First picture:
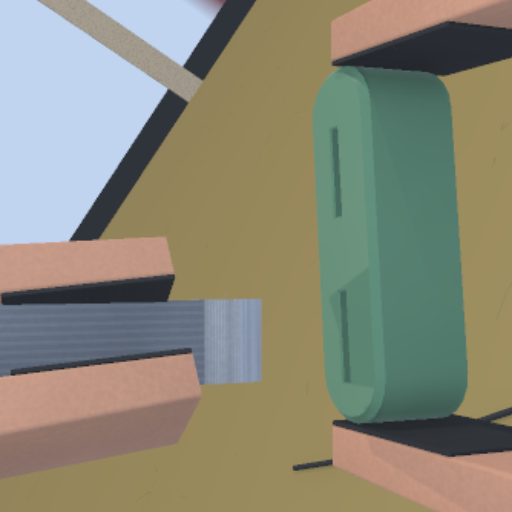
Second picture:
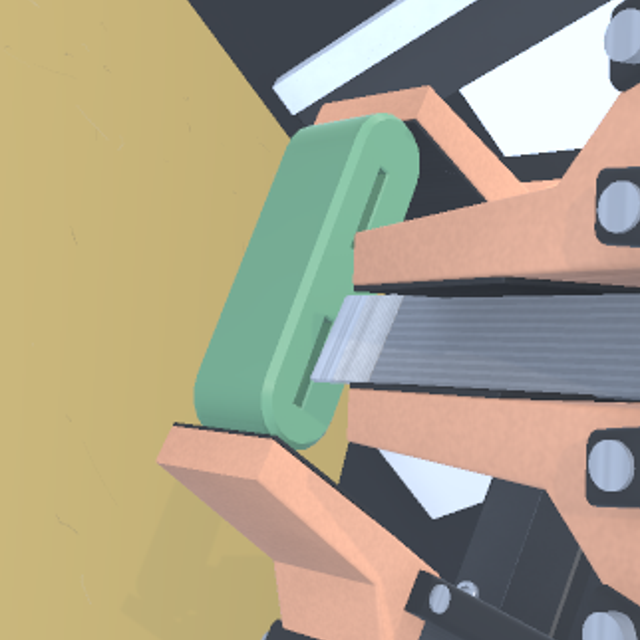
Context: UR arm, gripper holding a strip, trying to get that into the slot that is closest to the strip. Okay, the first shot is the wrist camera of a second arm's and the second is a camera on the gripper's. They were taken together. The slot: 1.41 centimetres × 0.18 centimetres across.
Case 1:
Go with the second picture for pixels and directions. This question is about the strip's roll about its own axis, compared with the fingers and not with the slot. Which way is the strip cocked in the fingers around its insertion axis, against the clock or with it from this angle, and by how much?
With the clock, 29°
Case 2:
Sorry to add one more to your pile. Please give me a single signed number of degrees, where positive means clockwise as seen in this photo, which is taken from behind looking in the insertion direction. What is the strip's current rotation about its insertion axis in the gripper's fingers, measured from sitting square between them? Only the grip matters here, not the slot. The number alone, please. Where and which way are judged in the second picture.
29
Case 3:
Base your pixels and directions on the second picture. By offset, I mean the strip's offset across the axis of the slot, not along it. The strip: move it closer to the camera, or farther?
Farther
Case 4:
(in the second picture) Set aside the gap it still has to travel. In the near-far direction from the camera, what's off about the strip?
It's too near the camera.
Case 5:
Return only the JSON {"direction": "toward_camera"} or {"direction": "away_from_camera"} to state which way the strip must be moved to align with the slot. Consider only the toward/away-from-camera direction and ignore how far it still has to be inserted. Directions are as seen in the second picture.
{"direction": "away_from_camera"}
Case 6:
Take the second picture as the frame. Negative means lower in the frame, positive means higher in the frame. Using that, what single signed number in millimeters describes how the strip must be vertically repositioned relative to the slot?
-3.4 mm
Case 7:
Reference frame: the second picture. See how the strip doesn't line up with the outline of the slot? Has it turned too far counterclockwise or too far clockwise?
clockwise
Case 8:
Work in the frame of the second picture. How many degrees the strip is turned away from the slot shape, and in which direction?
4° clockwise
